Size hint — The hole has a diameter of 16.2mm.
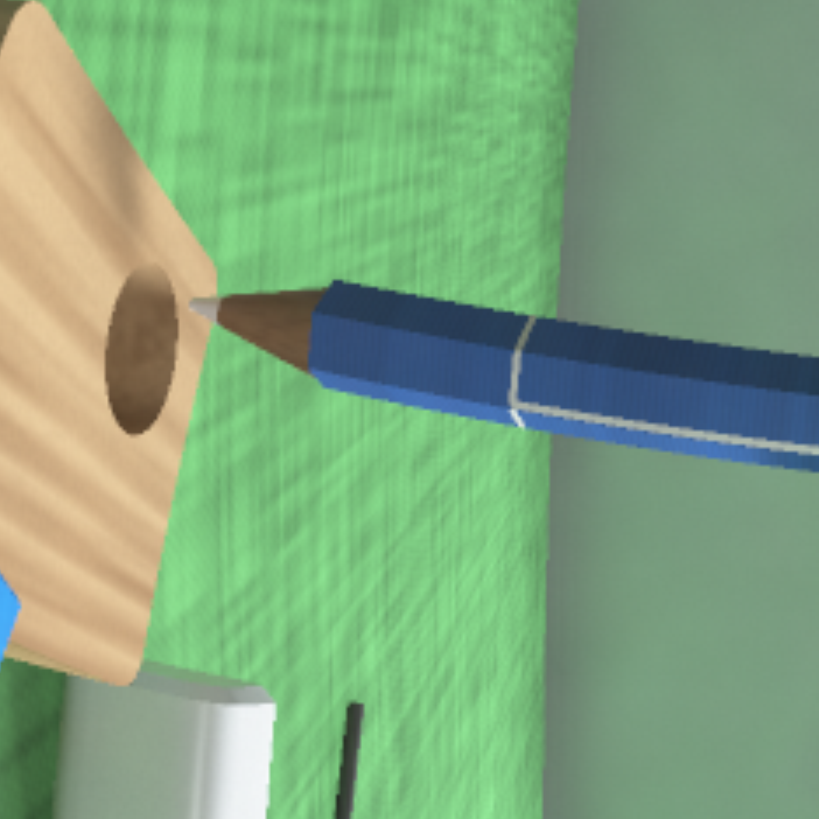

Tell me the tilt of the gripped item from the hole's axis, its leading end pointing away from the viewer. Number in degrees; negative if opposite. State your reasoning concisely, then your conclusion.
If it were straight, the gripped item would be seen about 67° from end-on
It's seen about 63° from end-on
Its rear end leans 67 - 63 = 4° toward the viewer, so its leading end points away from the viewer
So: 4
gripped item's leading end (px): (191, 303)
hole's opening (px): (143, 348)
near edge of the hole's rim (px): (106, 343)
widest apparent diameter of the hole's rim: 174 px
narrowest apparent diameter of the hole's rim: 71 px
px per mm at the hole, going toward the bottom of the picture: 10.8
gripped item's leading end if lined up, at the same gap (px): (189, 356)
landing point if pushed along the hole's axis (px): (145, 295)
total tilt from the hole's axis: 6 degrees
